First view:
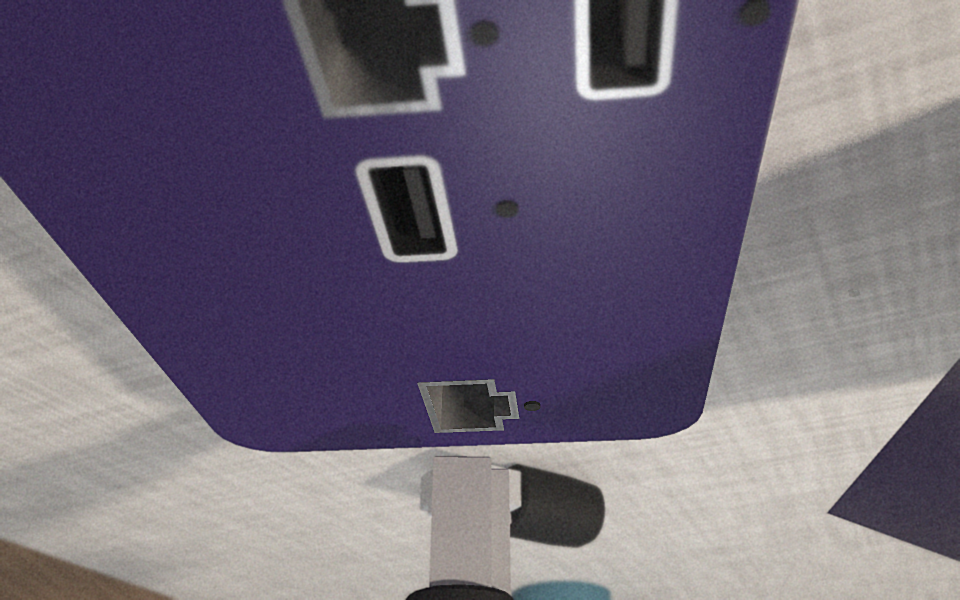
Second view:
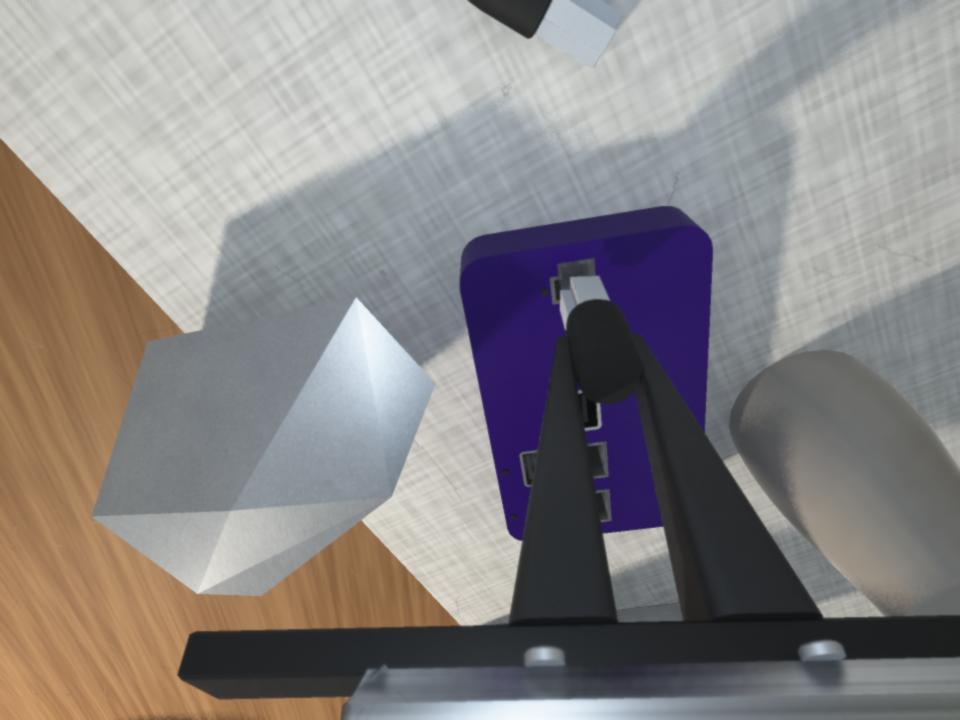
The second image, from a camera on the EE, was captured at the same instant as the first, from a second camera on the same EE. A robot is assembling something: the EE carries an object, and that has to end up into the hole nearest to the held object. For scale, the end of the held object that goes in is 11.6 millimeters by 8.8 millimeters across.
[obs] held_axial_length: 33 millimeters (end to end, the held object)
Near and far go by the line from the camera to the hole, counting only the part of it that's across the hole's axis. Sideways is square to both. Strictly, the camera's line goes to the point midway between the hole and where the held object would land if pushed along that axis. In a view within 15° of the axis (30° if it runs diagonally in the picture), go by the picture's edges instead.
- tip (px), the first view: (462,475)
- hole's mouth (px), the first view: (462,407)
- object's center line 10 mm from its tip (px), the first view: (460,558)
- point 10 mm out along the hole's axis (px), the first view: (461,483)
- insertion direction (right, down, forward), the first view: [0.01, -0.84, 0.54]
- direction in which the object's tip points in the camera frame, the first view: [0.00, -0.83, 0.56]
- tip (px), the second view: (583,298)
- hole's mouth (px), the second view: (577,287)
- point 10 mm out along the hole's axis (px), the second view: (584,303)
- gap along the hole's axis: 8.6 mm
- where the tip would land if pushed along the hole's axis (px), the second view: (577,284)
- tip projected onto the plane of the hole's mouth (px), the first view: (463,410)

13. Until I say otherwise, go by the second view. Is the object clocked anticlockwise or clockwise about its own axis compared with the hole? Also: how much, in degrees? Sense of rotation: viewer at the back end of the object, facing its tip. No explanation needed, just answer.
clockwise, 7 degrees

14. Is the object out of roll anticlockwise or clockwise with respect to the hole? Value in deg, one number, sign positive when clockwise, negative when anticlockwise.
7

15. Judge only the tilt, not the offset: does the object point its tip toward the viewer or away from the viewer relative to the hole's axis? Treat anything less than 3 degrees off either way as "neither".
neither

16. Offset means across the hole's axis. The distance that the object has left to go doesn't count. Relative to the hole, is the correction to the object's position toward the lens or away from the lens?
Away from the lens

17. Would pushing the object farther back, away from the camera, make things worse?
No

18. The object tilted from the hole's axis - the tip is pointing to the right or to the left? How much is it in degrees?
right, 1 degree

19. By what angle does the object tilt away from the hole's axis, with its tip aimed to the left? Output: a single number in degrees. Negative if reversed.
-1

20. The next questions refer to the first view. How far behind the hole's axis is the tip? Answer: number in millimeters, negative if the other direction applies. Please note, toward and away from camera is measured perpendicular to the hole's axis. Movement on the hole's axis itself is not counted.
0.8

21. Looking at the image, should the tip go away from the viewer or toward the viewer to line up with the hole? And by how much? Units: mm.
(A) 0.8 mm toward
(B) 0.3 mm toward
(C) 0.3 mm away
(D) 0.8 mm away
A
